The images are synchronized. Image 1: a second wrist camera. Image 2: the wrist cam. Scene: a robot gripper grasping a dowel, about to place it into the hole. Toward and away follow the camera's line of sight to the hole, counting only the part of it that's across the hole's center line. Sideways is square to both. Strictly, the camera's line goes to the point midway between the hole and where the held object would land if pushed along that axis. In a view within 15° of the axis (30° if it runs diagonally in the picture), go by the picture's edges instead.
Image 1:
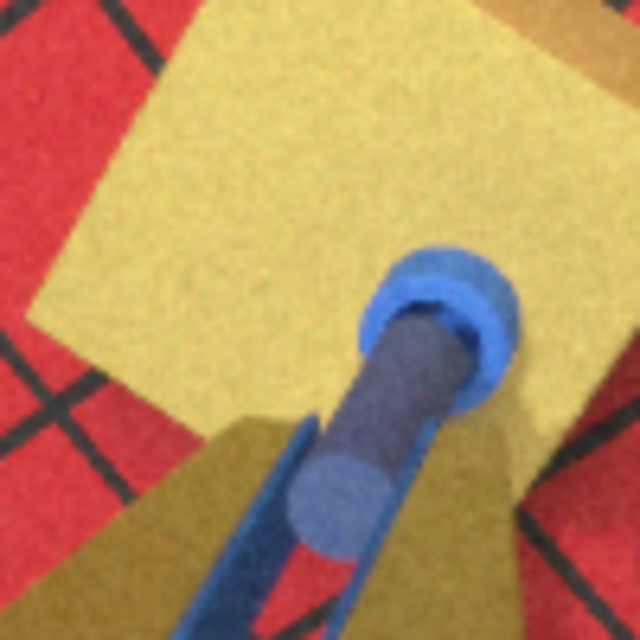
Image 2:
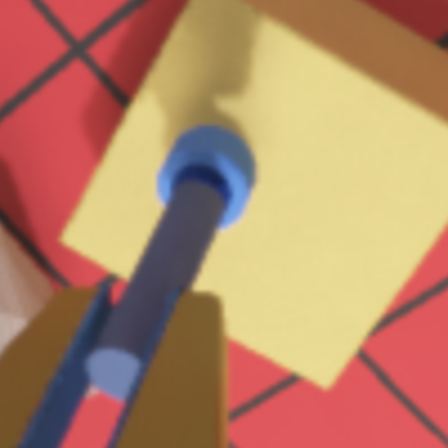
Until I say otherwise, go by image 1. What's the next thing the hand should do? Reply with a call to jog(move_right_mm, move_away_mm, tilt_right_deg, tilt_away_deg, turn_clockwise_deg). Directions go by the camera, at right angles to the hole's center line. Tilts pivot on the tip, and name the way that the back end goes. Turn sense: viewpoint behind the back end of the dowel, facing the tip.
jog(0.3, 0.0, 0, 6, 0)
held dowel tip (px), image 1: (419, 361)
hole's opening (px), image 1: (431, 347)
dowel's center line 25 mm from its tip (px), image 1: (356, 482)
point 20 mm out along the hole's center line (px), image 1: (370, 463)
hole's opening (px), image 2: (201, 191)
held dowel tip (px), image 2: (197, 205)
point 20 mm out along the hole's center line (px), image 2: (158, 283)
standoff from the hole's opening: 3 mm
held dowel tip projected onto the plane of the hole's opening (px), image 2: (203, 192)
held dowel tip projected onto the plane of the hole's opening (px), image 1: (427, 345)
